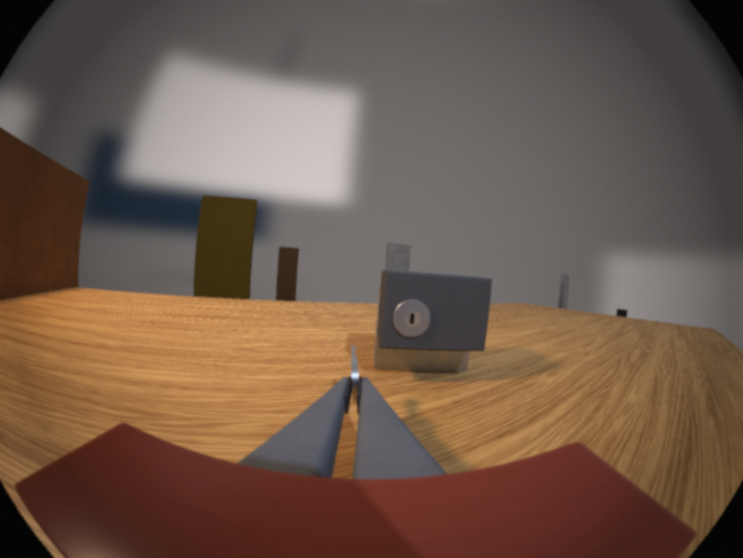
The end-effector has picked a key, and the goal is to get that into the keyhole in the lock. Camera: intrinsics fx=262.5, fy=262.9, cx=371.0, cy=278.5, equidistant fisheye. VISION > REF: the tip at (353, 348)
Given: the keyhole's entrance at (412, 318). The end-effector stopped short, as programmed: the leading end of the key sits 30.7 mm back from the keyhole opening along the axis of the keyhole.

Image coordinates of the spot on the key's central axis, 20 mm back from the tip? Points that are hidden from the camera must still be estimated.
(354, 364)
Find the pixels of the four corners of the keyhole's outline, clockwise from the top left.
(410, 313), (414, 313), (413, 323), (409, 323)
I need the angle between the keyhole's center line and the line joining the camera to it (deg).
13
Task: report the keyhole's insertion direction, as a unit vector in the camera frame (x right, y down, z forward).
[0.00, -0.02, 1.00]
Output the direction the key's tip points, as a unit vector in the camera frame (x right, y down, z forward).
[-0.09, -0.22, 0.97]
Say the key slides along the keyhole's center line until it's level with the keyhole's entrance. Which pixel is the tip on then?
(356, 336)
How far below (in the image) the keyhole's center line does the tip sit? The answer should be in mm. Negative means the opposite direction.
13.8
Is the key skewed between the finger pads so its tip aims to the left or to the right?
left
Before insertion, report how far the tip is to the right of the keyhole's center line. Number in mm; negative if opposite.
-42.5
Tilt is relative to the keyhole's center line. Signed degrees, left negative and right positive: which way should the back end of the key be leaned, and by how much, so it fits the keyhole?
-5°
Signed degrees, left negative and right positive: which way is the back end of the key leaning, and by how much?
+5°
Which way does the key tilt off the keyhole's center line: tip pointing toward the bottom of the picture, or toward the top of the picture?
up
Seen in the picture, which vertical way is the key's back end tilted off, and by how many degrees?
Down, 11°
